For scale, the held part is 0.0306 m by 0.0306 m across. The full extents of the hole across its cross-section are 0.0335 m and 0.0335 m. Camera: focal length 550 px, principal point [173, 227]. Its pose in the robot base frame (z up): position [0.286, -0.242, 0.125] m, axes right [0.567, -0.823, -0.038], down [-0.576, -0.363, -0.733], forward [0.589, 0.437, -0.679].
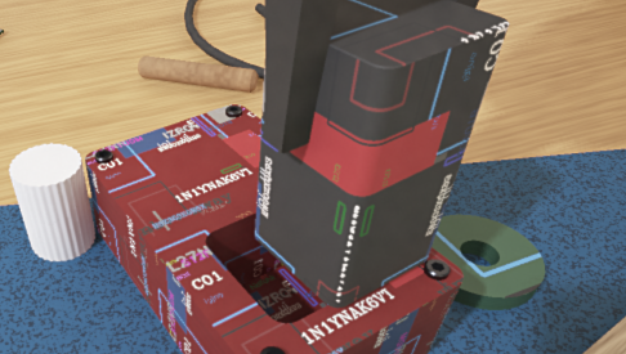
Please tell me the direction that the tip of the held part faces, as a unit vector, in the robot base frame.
[-0.01, -0.03, -1.00]
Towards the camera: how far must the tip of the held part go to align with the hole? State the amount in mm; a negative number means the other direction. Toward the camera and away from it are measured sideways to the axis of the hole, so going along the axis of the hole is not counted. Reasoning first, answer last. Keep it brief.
Tip at [338, 245], hole at [293, 252]
Gap along the axis ≈ 0.6 mm
Pushed straight in, it lands at [338, 247]
Its miss has a component of 13.6 px further from the camera
Scale that way ≈ 2.85 px/mm
Offset = 13.6 / 2.85 = 4.8 mm
Final answer: 4.8
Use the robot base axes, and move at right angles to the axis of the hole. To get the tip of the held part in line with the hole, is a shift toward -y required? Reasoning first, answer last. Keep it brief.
Move to the right ≈ -10.1 mm, along [0.28, -0.96, 0.00]
Move further from the camera ≈ -4.8 mm, along [0.96, 0.28, 0.00]
y: -10.1 × -0.96 + -4.8 × 0.28 = 8.4 mm
Final answer: no
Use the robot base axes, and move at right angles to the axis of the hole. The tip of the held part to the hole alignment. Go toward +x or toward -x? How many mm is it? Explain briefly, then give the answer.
Move to the right ≈ -10.1 mm, along [0.28, -0.96, 0.00]
Move further from the camera ≈ -4.8 mm, along [0.96, 0.28, 0.00]
x: -10.1 × 0.28 + -4.8 × 0.96 = -7.4 mm
Final answer: -x, 7.4 mm
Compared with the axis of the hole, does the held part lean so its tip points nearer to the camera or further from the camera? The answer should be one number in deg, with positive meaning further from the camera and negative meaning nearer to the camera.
-1
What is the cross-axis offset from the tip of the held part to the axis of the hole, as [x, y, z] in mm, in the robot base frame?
[-7.4, 8.3, 0.0]
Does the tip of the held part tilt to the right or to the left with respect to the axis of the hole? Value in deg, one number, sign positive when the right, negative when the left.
1
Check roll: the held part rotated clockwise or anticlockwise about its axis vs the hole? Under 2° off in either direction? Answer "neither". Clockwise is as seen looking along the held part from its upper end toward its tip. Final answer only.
neither
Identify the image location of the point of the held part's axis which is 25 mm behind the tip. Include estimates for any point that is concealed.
[355, 160]
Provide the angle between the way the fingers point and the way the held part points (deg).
2°
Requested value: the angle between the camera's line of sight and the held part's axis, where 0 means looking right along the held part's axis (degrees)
48°
